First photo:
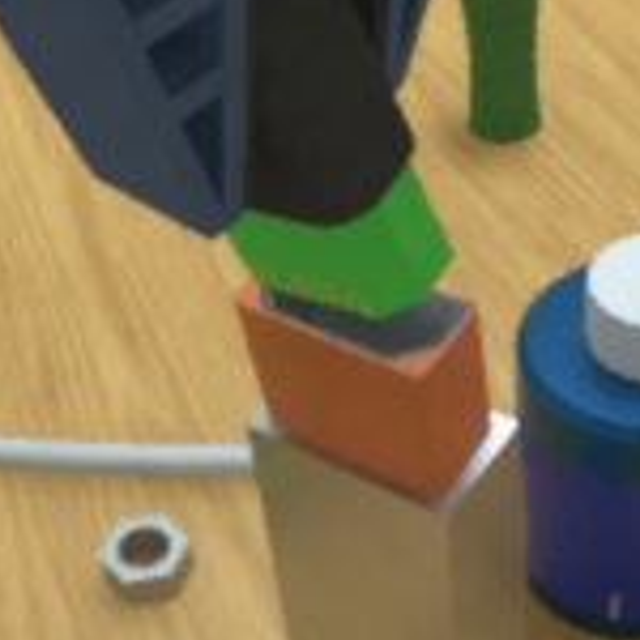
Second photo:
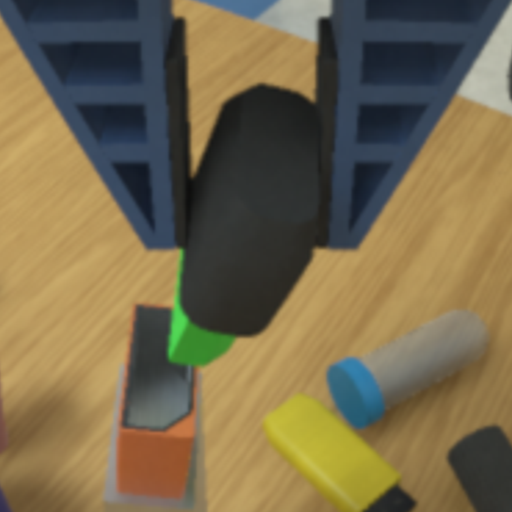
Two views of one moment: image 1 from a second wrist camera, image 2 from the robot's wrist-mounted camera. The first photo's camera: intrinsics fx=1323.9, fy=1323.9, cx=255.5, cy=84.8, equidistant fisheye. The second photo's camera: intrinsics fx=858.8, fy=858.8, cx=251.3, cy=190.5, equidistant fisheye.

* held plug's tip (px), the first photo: [340, 268]
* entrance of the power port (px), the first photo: [352, 301]
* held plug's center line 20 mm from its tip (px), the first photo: [259, 126]
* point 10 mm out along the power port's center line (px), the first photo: [337, 236]
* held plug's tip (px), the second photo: [203, 301]
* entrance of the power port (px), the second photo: [161, 366]
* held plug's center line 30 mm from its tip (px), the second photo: [259, 189]
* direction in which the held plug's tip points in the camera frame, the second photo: [-0.29, 0.58, 0.76]
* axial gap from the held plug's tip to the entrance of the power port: 12.1 mm
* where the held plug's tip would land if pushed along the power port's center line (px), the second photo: [196, 347]
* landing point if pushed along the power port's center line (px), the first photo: [358, 348]
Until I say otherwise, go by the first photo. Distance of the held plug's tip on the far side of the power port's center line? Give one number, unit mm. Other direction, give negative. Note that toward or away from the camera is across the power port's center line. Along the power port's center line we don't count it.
-7.1
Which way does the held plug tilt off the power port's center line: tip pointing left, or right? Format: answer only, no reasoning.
right
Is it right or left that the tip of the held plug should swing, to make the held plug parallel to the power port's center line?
left
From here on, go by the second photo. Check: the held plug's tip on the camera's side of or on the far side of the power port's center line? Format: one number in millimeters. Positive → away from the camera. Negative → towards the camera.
4.8
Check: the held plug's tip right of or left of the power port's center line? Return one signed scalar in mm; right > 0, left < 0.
5.2
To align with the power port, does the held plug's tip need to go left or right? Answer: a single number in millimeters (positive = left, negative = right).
5.2
